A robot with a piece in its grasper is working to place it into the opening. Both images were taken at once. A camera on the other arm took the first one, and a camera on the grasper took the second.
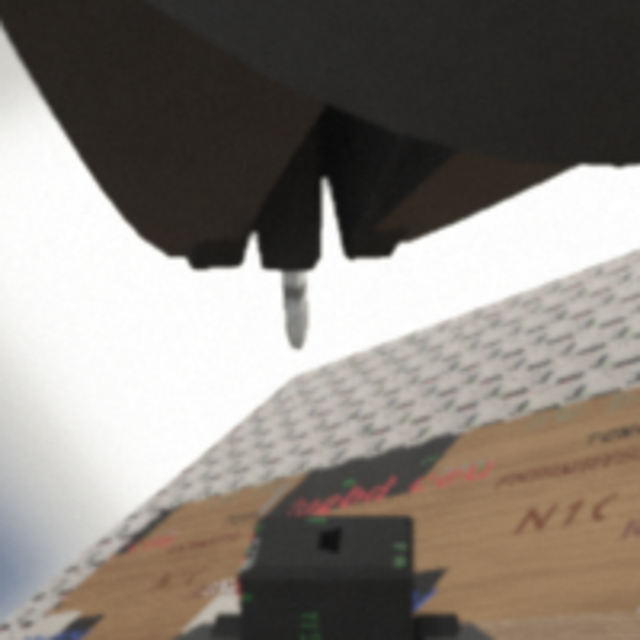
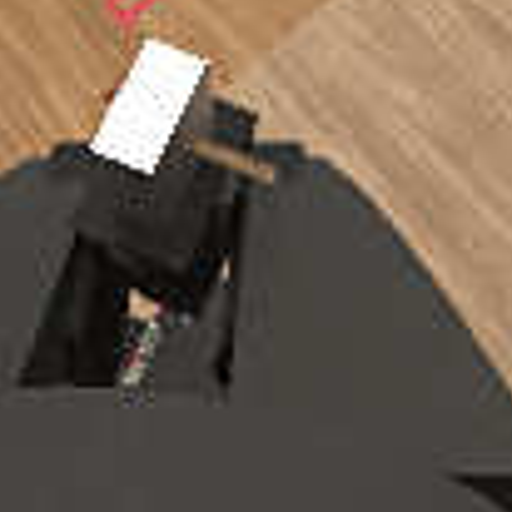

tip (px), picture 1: (298, 347)
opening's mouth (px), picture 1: (329, 539)
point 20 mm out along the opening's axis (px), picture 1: (320, 393)
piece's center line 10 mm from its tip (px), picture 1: (292, 256)
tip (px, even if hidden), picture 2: (195, 298)
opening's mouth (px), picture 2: (229, 355)
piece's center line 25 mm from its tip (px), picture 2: (177, 221)
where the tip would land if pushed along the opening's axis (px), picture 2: (210, 357)
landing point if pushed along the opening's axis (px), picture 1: (312, 543)
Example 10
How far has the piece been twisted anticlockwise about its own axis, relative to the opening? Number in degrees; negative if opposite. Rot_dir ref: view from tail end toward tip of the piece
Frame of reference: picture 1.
-1
